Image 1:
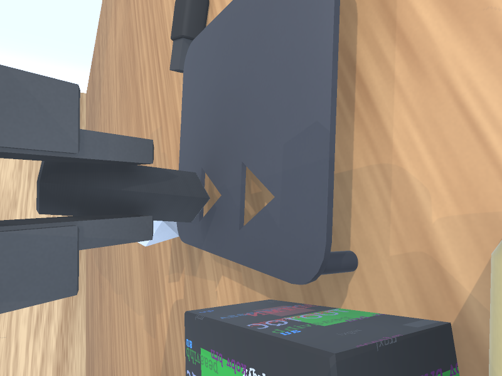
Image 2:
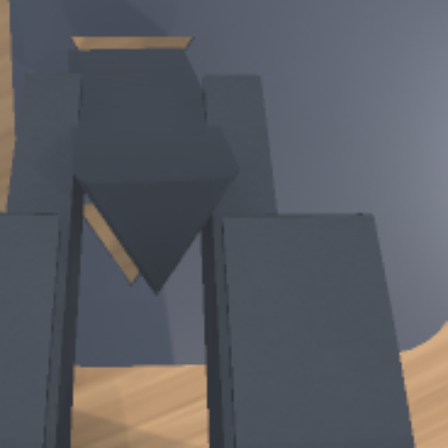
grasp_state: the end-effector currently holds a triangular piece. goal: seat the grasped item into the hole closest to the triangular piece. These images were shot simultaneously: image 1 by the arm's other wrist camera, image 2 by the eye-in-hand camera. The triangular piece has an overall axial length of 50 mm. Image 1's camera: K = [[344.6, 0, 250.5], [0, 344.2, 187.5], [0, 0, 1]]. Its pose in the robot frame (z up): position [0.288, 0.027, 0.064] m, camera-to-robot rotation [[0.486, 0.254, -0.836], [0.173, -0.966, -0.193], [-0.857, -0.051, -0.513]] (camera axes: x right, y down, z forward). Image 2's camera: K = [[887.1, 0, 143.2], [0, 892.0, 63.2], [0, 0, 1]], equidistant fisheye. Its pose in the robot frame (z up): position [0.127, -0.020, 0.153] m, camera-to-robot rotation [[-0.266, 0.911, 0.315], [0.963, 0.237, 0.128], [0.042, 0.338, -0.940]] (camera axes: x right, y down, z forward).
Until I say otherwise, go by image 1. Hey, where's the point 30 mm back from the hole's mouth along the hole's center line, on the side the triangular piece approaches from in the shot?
(120, 191)

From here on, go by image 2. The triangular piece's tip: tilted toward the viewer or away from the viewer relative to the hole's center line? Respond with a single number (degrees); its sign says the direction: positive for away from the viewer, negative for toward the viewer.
2

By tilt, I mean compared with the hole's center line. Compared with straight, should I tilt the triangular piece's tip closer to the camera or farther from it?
Closer to the camera.

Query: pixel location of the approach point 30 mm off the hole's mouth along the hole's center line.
(138, 147)

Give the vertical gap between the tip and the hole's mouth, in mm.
2.6

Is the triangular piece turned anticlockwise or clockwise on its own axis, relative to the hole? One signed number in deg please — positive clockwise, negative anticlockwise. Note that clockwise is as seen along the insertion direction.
0

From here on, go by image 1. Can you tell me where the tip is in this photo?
(200, 197)

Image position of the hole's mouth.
(206, 194)

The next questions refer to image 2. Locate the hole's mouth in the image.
(132, 71)

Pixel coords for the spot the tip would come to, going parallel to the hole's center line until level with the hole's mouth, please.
(125, 73)

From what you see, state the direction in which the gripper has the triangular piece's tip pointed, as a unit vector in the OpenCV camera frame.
[-0.09, -0.30, 0.95]

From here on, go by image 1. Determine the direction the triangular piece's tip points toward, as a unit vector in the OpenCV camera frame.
[0.87, 0.10, 0.48]

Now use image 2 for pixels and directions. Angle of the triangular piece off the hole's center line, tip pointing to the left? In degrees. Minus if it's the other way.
3

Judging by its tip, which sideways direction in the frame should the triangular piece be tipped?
Right

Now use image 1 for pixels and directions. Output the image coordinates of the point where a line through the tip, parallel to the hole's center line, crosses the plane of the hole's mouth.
(207, 198)

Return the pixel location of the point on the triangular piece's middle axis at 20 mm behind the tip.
(143, 192)

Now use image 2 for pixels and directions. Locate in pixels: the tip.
(125, 79)

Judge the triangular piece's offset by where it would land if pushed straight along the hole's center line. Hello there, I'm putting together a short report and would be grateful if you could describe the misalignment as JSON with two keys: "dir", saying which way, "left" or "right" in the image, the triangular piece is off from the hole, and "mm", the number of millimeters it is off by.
{"dir": "left", "mm": 1.2}

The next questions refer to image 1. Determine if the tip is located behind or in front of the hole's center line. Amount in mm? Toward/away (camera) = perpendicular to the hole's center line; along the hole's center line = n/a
0.4 mm in front

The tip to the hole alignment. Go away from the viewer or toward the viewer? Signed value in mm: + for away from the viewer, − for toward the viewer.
0.4
